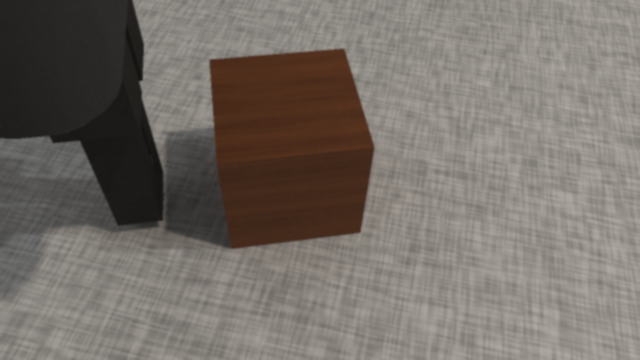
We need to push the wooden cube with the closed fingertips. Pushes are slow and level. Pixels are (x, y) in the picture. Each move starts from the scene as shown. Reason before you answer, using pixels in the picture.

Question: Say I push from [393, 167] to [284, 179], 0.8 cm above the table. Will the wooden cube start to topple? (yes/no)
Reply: Center of mass: [287, 149]
The push is 0.8 cm up, and the edge of the base is 3.1 cm past the center of mass.
Tipping takes table friction over about 3.9, and most tables have less.
Answer: no

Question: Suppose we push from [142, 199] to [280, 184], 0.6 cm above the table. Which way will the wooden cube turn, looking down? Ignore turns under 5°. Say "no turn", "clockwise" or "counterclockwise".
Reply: Center of mass: [287, 149]
The line of the push goes through the center of mass.
That leaves almost no lever to turn it.
Answer: no turn

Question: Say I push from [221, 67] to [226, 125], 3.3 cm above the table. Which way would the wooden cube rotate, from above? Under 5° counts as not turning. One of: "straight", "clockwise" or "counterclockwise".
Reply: Center of mass: [287, 149]
Looking along the push, its line passes 2.7 cm right of the center of mass.
Pushing on the right turns it counterclockwise.
Answer: counterclockwise

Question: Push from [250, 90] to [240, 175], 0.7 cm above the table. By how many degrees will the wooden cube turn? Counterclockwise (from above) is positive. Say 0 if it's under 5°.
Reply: Center of mass: [287, 149]
Looking along the push, its line passes 2.4 cm right of the center of mass.
Pushing on the right turns it counterclockwise.
Answer: 29

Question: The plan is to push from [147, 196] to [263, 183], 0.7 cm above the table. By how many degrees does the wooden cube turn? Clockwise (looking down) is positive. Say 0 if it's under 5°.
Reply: Center of mass: [287, 149]
The line of the push goes through the center of mass.
That leaves almost no lever to turn it.
Answer: 0
